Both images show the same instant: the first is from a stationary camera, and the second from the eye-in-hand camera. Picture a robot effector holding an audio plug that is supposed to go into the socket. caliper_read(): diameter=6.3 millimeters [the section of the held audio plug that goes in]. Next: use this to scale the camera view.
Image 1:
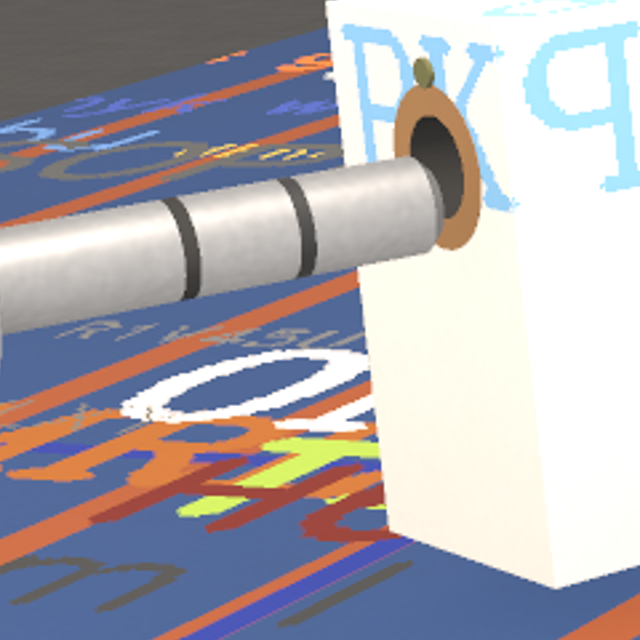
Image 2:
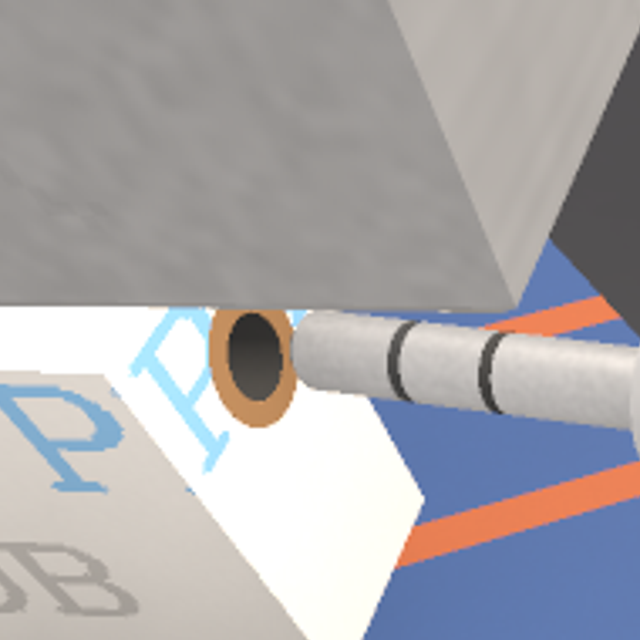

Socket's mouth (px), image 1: (437, 167)
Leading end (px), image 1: (430, 202)
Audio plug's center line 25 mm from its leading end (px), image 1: (48, 272)
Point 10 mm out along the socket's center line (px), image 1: (299, 195)
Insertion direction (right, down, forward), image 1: [0.77, -0.21, 0.60]
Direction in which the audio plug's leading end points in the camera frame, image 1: [0.85, -0.19, 0.50]
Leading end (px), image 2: (308, 348)
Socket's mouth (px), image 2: (255, 357)
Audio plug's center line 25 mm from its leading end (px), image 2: (603, 385)
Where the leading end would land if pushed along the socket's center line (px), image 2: (279, 348)
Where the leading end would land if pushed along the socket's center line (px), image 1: (462, 195)

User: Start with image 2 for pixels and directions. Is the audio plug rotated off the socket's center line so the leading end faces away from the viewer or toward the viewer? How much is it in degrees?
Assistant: Away, 5 deg

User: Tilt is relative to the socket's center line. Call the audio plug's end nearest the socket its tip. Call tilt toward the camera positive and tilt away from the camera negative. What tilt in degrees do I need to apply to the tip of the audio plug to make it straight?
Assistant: +5°

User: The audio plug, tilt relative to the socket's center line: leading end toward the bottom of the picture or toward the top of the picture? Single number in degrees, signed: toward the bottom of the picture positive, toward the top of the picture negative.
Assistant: -5

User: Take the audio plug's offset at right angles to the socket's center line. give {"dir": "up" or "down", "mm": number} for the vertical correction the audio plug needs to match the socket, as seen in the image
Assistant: {"dir": "down", "mm": 1}

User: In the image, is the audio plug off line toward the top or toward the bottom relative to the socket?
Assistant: Toward the top

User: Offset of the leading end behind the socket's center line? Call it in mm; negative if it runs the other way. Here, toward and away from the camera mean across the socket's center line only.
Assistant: +3

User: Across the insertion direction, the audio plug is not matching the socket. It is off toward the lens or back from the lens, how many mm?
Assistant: Back from the lens, 3 mm.
